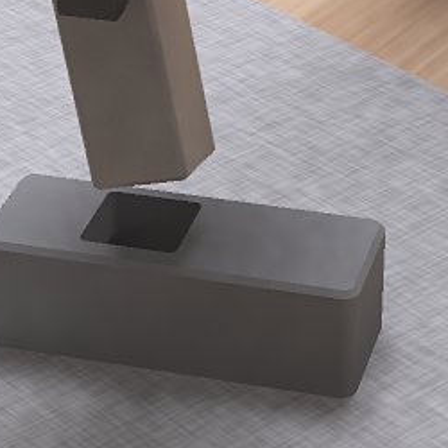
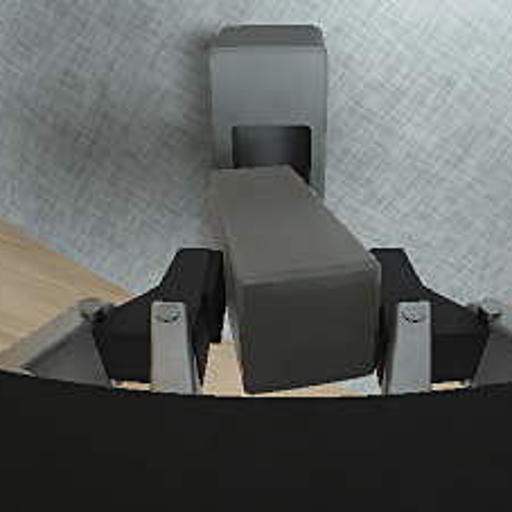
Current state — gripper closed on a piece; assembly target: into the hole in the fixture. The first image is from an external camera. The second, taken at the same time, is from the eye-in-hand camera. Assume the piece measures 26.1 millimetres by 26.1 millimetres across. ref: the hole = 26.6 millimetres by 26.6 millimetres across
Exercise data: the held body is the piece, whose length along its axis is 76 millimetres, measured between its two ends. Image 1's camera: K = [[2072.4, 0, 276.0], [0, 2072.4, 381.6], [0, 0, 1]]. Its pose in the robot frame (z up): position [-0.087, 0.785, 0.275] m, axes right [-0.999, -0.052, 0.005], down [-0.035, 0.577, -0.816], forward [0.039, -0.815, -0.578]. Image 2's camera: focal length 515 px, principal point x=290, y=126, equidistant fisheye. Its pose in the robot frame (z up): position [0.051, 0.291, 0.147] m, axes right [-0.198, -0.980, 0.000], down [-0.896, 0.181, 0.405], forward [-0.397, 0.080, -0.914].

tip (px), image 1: x=155, y=172
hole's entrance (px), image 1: x=141, y=221
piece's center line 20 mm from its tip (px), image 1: x=139, y=96
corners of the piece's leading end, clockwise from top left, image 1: x=97, y=190, x=128, y=164, x=212, y=154, x=184, y=180
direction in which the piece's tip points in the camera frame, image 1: [0.18, 0.93, 0.33]
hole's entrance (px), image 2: x=271, y=161
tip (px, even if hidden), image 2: x=251, y=206
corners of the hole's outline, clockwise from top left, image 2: x=231, y=125, x=311, y=125, x=310, y=194, x=235, y=194
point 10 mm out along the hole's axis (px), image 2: x=270, y=175
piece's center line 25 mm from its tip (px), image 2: x=265, y=235
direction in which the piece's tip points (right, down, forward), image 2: [-0.21, -0.16, 0.96]
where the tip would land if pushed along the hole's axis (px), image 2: x=255, y=177
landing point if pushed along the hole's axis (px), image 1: x=157, y=235
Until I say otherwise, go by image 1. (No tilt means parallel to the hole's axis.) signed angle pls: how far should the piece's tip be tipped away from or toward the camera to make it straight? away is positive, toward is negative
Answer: +16°
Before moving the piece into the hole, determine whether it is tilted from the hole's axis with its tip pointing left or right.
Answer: right
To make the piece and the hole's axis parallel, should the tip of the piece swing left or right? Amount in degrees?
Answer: 10° left
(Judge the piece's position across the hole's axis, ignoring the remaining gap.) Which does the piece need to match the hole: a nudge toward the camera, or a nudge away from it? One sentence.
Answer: It needs a nudge away from the camera.
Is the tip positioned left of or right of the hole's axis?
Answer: right
